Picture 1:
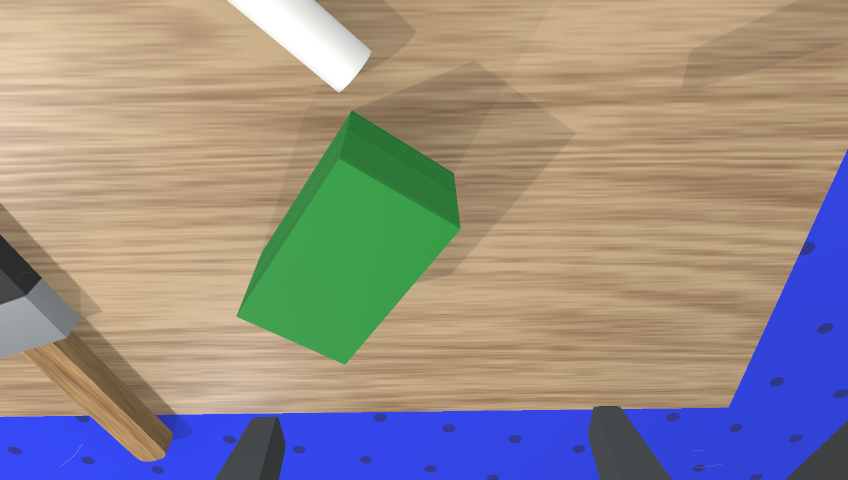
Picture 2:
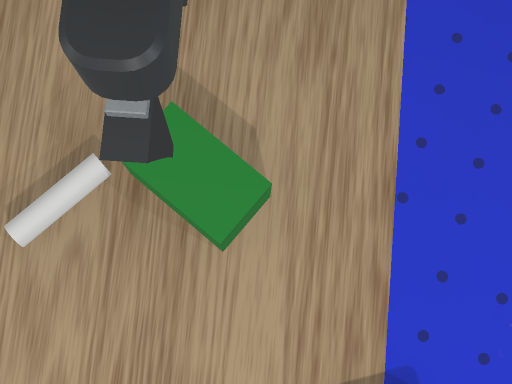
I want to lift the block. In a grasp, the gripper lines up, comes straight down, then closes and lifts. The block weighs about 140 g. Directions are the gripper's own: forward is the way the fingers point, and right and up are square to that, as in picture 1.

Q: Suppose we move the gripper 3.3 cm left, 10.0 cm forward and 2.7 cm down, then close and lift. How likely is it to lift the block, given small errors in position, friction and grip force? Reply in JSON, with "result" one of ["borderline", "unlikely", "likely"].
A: {"result": "unlikely"}

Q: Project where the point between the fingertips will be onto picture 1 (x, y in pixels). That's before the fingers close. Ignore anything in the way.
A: [352, 267]
